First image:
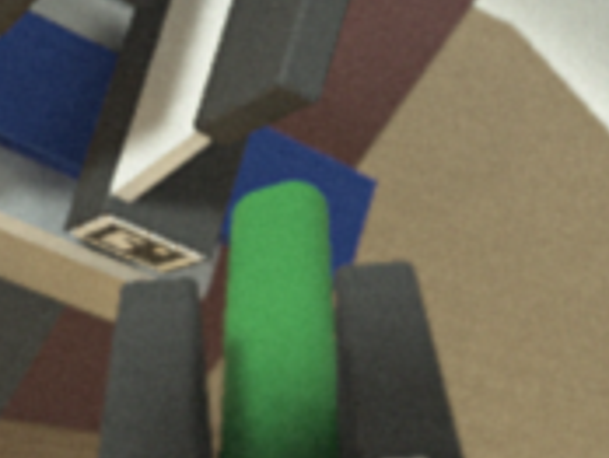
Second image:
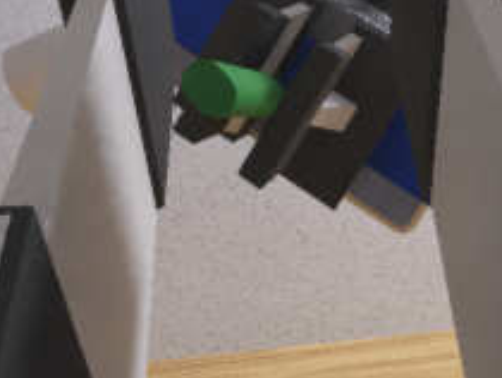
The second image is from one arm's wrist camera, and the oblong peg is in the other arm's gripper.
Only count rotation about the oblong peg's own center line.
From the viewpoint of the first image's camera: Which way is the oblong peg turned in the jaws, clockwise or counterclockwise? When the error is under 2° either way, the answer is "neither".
counterclockwise

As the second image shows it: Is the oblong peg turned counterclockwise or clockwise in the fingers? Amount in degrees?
clockwise, 14.8°
